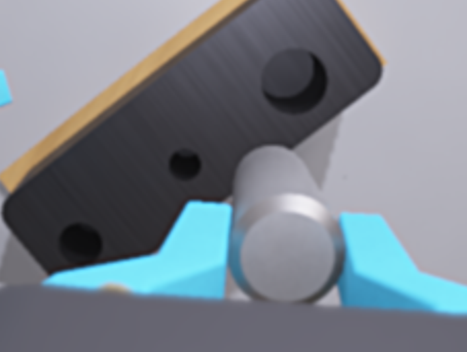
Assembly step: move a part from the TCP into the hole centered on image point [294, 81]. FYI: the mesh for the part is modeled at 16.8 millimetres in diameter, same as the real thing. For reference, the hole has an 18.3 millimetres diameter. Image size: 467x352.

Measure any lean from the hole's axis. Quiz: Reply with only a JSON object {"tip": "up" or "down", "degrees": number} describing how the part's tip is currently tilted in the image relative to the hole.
{"tip": "down", "degrees": 7}
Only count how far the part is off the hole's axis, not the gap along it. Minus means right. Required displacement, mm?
-9.7 mm
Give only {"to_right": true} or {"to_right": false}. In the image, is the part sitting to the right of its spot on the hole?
{"to_right": false}
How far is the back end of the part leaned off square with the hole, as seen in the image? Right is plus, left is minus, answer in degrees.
-3°
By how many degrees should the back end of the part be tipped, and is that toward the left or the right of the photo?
3°, toward the right.
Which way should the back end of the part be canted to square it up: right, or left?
It should be canted right.
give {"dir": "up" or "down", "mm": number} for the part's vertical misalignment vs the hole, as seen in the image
{"dir": "down", "mm": 16.6}
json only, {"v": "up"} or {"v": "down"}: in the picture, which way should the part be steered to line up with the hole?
{"v": "up"}
